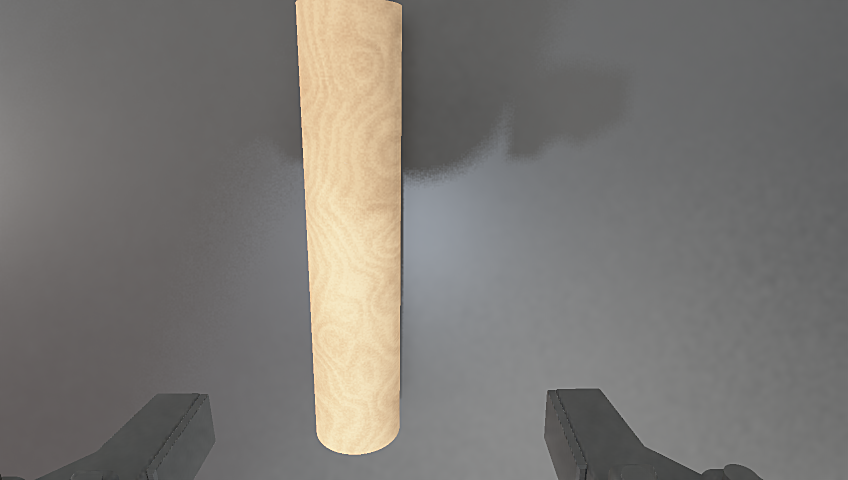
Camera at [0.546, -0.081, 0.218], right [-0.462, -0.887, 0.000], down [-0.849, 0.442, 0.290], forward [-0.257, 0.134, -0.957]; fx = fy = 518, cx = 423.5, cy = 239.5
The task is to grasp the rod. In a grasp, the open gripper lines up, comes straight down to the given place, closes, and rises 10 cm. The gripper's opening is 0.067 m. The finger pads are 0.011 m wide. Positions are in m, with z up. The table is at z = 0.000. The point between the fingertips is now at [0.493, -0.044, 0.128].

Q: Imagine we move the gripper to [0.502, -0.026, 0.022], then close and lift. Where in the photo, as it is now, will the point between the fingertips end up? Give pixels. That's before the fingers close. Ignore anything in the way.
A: [350, 251]

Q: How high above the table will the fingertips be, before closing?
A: 0.022 m

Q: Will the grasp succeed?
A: Yes

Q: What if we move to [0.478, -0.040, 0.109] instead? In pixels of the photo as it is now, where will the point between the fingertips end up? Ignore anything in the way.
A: [400, 419]

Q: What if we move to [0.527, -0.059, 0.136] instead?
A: [358, 253]
